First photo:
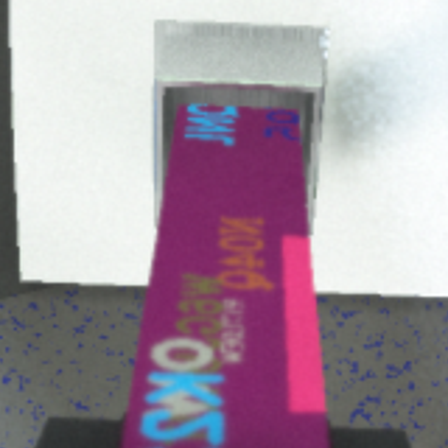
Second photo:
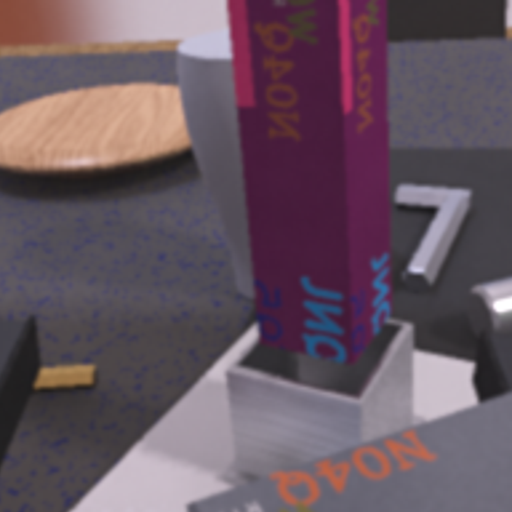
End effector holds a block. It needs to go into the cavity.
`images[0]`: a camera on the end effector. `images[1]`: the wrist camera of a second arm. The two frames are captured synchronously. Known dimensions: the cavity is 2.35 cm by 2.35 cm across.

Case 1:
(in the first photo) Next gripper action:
It's lined up and straight, so push it straight in.
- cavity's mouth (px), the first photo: (236, 158)
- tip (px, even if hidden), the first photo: (236, 160)
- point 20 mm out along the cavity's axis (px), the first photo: (234, 212)
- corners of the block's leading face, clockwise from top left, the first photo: (182, 106), (293, 111), (287, 211), (180, 207)
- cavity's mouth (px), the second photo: (322, 344)
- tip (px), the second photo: (327, 330)
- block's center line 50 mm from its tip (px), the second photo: (312, 58)
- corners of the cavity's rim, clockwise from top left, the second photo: (293, 303), (403, 325), (356, 395), (235, 365)
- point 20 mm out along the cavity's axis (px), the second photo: (316, 248)
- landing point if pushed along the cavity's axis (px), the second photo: (328, 346)
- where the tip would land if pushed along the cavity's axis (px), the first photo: (236, 151)

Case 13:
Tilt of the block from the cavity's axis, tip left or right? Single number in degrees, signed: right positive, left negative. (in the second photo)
0
